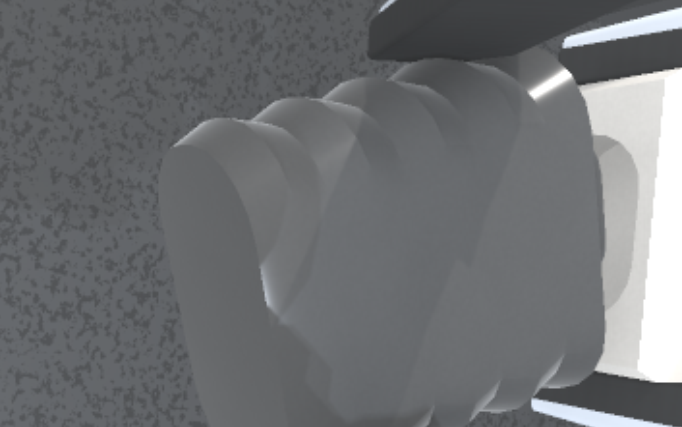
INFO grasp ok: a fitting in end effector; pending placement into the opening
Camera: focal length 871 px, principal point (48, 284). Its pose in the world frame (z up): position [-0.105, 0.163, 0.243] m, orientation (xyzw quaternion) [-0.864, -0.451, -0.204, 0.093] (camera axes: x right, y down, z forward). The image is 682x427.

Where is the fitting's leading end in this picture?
(560, 203)
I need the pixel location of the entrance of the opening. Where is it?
(580, 227)
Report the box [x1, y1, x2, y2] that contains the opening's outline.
[529, 134, 638, 319]
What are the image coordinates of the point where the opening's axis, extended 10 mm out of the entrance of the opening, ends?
(532, 224)
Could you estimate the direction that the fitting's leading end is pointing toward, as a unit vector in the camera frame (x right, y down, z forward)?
[0.93, -0.29, 0.24]
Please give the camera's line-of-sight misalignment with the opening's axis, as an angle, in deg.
43°
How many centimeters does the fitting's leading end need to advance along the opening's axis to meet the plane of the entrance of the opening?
0.46 cm
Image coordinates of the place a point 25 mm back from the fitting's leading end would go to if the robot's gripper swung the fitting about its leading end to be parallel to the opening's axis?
(435, 192)
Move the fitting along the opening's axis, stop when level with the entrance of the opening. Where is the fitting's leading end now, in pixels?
(582, 205)
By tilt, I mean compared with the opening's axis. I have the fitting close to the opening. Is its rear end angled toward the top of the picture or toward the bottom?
Bottom
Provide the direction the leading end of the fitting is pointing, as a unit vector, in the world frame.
[0.30, 0.94, 0.18]
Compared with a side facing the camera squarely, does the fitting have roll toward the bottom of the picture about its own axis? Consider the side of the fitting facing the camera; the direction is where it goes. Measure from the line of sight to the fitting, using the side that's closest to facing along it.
yes
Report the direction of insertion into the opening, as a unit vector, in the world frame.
[0.60, 0.78, 0.17]
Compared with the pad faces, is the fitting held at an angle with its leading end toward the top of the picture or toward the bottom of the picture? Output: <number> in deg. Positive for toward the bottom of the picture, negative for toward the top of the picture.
-20
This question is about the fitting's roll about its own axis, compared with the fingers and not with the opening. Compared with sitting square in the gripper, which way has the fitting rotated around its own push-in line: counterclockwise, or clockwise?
It has rotated clockwise, by 7 degrees.
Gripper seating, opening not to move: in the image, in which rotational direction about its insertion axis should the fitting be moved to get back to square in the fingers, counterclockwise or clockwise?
Counterclockwise
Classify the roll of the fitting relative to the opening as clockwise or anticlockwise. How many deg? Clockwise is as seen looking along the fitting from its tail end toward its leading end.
clockwise, 7°
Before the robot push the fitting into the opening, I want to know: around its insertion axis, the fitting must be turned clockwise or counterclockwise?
Counterclockwise
